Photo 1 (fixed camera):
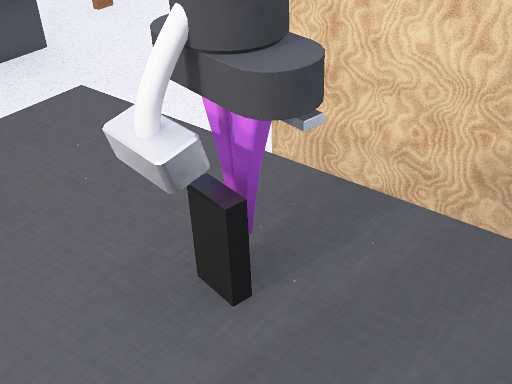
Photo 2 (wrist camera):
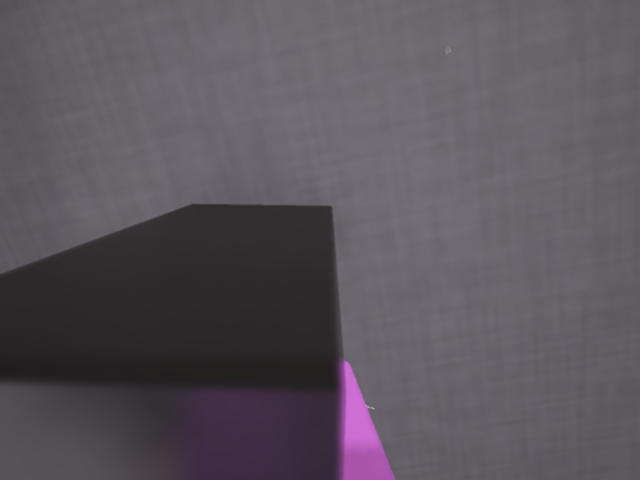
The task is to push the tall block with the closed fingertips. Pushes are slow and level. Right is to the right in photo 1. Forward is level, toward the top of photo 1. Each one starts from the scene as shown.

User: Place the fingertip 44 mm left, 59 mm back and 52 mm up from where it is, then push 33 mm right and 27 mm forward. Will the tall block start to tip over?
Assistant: Yes

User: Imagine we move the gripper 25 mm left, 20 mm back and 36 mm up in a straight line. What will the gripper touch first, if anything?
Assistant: The tall block

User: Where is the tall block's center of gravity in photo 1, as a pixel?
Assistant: [220, 240]
